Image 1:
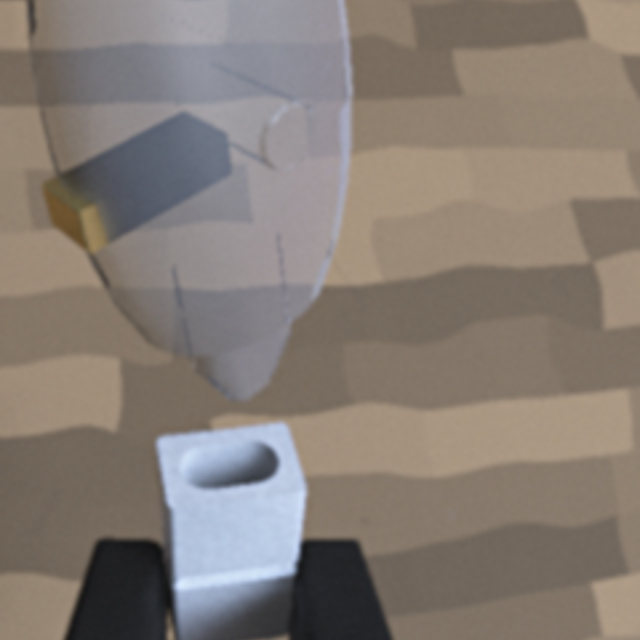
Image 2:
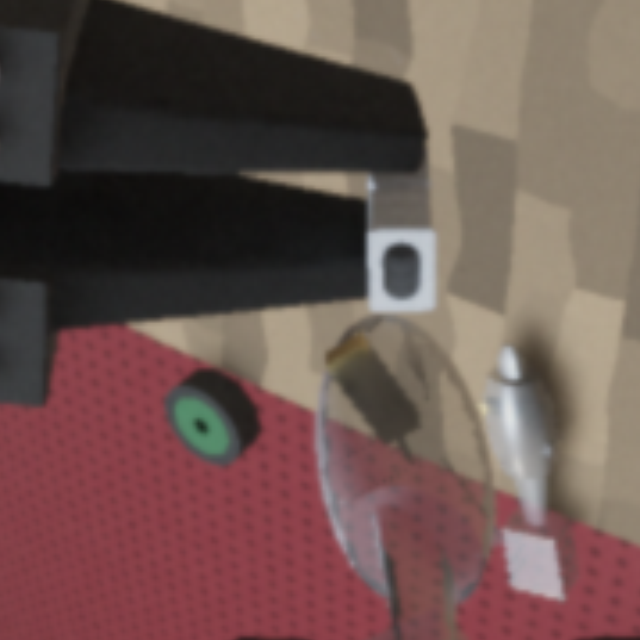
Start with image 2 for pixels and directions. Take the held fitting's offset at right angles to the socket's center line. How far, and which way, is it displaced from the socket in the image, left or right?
1.1 mm left
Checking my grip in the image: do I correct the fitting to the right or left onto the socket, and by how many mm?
Right, 1.1 mm
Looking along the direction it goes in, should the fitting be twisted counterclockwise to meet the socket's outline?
No.
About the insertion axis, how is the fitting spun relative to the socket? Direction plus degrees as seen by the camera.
CCW 30°
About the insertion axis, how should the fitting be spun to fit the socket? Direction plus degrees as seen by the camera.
CW 30°
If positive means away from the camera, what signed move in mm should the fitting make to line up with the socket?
-0.8 mm
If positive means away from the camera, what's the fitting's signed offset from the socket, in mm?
+0.8 mm
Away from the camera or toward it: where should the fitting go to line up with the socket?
Toward it
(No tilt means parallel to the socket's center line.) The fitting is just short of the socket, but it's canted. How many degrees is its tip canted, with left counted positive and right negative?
+2°
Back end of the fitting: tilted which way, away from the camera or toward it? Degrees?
Toward the camera, 8°
